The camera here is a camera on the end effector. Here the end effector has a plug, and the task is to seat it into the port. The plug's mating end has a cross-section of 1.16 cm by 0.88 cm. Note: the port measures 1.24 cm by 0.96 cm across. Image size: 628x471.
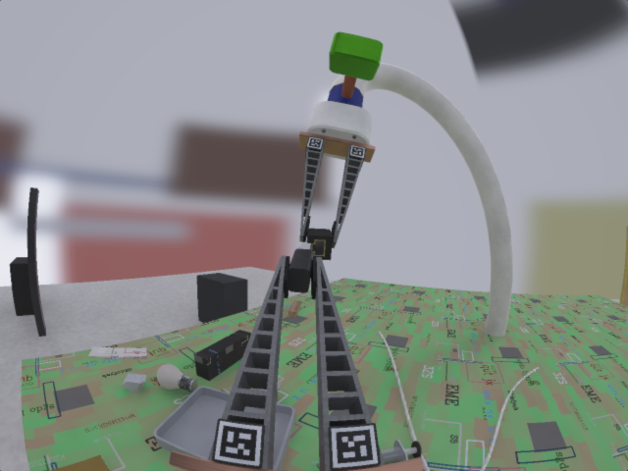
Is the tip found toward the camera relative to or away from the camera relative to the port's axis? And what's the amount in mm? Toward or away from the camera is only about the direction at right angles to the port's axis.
toward, 8.2 mm
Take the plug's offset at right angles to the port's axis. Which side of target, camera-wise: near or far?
Near.
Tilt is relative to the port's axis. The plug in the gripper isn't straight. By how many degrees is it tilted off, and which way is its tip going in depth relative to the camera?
5°, tip toward the camera
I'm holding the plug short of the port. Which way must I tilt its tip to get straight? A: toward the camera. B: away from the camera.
B
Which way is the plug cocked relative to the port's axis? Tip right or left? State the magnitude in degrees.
right, 7°
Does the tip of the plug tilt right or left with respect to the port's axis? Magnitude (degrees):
right, 7°
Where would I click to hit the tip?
x=305, y=250
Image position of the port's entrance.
x=319, y=248
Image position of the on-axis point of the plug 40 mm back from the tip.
x=298, y=279
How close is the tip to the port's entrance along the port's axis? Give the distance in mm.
Hard to tell from this far: roughly 20 to 41 mm. A closer look would help.
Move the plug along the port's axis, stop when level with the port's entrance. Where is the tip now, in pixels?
x=305, y=239
